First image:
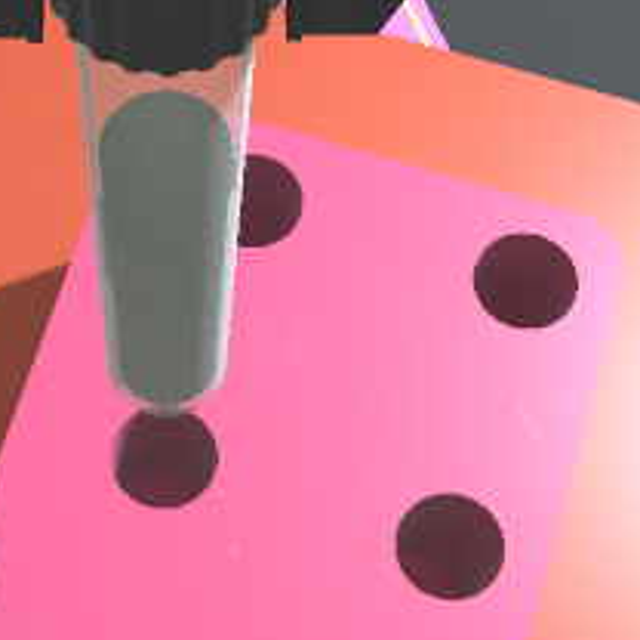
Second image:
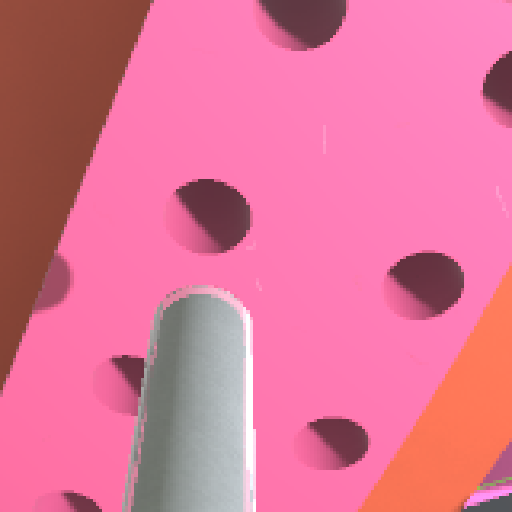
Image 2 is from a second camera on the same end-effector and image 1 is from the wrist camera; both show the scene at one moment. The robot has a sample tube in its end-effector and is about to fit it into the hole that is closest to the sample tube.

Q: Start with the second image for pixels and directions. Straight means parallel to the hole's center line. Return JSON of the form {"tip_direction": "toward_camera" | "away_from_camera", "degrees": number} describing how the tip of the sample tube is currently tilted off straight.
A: {"tip_direction": "away_from_camera", "degrees": 4}

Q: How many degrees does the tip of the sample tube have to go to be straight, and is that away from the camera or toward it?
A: 4°, toward the camera

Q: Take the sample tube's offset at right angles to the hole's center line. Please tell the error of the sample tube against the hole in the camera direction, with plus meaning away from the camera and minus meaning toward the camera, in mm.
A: -0.7 mm

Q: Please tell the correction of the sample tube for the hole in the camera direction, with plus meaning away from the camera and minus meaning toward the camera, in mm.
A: +0.7 mm
